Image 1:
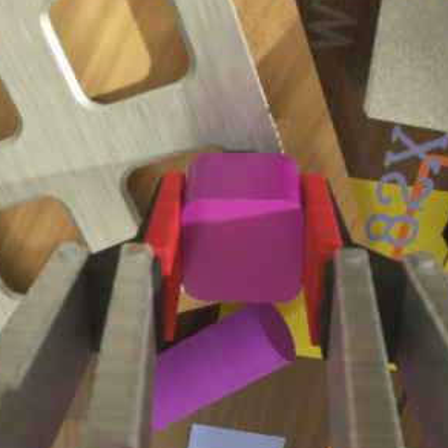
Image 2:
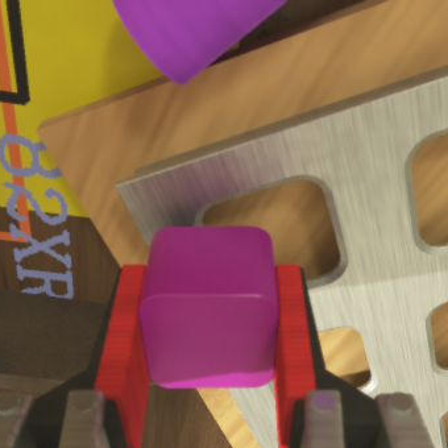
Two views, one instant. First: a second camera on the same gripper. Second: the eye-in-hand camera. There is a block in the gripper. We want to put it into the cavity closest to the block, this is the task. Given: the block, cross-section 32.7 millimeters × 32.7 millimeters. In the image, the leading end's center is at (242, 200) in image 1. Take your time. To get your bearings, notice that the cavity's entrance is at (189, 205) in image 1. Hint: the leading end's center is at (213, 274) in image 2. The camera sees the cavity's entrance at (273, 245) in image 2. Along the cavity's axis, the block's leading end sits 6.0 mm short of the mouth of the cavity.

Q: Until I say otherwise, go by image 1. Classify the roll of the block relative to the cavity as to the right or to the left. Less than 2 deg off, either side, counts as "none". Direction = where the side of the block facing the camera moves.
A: Right
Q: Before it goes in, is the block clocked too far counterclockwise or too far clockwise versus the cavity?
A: clockwise
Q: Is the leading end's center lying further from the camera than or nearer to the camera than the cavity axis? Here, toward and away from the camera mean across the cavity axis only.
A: Nearer
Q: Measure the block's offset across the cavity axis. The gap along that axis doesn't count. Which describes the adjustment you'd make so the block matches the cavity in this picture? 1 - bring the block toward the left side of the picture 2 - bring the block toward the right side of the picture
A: 1
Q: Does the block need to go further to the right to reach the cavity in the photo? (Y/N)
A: N
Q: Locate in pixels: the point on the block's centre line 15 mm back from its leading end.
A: (242, 227)
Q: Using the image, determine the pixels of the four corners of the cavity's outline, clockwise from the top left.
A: (118, 175), (222, 143), (257, 235), (159, 261)
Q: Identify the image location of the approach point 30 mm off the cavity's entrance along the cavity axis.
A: (180, 260)
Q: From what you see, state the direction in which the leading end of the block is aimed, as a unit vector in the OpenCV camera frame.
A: [0.08, -0.44, 0.90]
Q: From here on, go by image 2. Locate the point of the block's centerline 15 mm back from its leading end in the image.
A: (211, 310)
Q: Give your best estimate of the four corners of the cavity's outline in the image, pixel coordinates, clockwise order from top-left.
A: (194, 213), (319, 174), (345, 275), (235, 303)
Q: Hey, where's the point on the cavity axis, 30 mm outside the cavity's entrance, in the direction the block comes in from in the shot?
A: (280, 318)
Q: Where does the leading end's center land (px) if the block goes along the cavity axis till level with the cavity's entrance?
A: (213, 261)
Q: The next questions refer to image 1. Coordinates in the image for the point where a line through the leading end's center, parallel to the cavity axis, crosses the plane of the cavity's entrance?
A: (242, 191)
